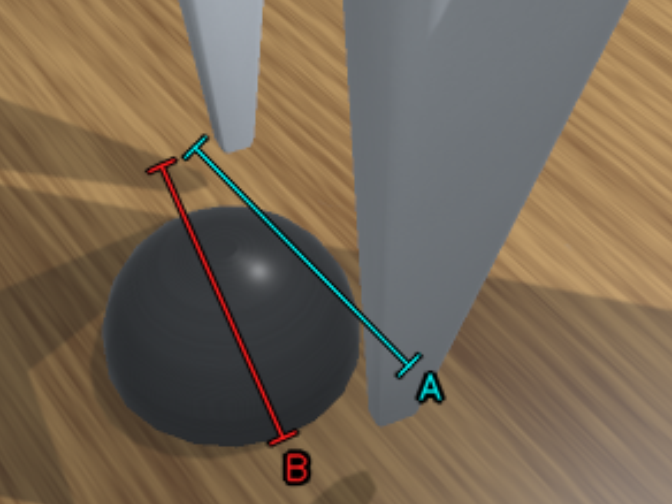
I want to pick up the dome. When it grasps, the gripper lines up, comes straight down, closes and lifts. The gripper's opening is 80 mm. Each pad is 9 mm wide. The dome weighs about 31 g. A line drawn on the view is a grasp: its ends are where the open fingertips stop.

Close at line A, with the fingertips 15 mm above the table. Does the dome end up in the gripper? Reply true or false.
false
